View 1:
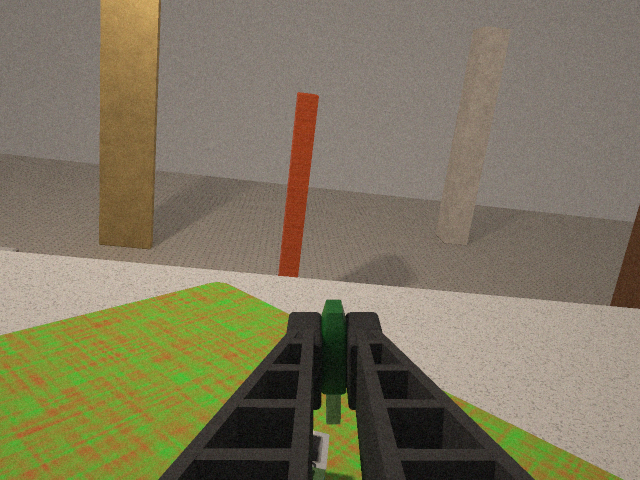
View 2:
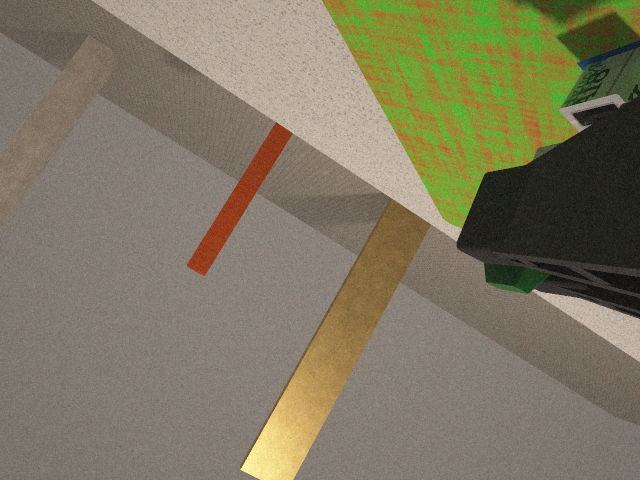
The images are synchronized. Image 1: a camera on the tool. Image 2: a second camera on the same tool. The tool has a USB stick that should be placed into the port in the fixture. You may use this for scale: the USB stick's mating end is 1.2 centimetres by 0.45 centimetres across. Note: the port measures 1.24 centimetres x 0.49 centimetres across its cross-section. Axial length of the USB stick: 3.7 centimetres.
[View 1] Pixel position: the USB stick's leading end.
[333, 413]
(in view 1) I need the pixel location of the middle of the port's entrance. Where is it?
[313, 447]
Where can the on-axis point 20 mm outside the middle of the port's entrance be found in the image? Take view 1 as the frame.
[325, 395]
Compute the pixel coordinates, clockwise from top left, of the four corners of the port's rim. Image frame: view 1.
[307, 434], [321, 437], [318, 462], [303, 458]
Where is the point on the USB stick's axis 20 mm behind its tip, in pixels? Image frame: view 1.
[333, 357]
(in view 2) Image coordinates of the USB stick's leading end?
[561, 147]
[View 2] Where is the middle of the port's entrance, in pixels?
[597, 115]
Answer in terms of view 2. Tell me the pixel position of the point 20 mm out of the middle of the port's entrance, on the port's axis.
[560, 177]
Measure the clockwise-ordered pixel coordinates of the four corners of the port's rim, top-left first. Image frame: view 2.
[571, 113], [614, 103], [625, 116], [582, 126]
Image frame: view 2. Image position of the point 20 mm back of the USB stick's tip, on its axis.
[532, 221]
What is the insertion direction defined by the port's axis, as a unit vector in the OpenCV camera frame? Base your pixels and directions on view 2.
[0.56, -0.80, 0.20]
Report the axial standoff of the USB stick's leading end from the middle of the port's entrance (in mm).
13.7
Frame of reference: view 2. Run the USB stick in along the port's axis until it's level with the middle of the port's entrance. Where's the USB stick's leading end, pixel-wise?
[586, 105]
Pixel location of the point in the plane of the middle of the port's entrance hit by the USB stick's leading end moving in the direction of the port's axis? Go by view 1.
[324, 449]
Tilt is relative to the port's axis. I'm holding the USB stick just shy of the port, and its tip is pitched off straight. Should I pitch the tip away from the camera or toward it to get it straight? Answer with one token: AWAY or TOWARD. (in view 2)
AWAY
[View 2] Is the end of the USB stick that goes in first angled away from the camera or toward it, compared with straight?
toward
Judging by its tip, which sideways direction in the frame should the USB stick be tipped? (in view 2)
Right
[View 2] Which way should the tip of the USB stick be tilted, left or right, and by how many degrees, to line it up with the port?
Right, 9 degrees
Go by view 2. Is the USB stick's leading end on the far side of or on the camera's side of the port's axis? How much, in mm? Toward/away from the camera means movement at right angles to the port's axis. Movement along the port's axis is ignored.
1.7 mm to the camera's side
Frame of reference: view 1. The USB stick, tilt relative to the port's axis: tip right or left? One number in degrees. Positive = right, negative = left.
+12
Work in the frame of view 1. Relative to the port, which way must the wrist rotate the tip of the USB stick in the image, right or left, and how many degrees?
Left, 12 degrees
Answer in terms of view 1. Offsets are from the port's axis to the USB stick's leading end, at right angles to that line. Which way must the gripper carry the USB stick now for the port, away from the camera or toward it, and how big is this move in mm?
Toward the camera, 1.0 mm.
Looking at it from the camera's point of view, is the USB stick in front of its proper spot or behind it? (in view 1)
behind
